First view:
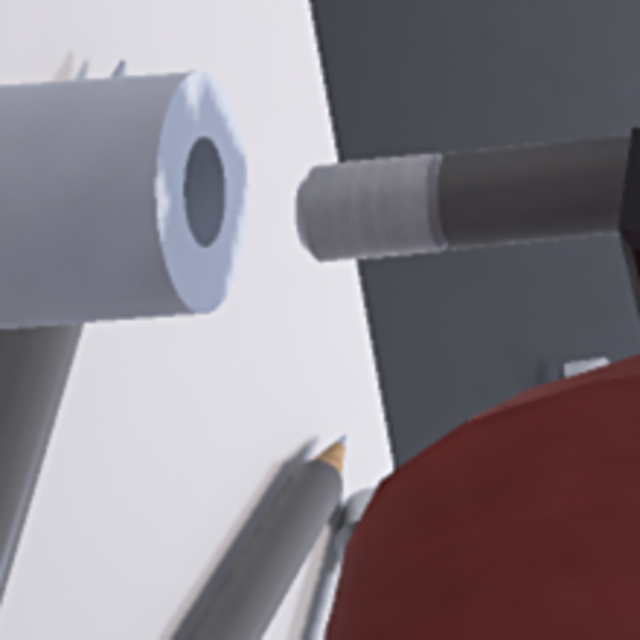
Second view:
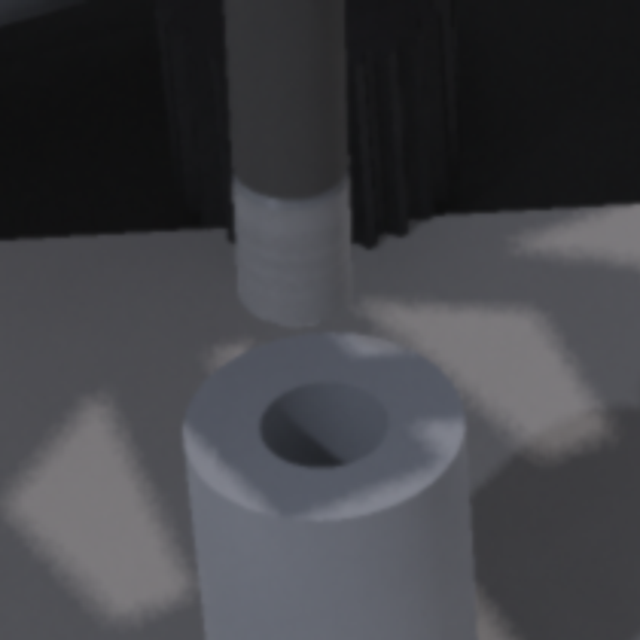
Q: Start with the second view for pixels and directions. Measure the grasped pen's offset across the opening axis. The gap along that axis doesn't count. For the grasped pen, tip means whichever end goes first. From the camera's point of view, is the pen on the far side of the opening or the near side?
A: The far side
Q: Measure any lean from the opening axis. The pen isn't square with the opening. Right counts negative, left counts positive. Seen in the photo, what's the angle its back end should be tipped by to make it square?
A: 2°
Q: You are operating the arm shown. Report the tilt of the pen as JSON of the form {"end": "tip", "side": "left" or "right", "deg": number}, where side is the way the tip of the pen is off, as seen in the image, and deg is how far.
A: {"end": "tip", "side": "left", "deg": 2}
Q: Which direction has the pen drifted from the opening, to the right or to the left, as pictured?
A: It has drifted to the left.
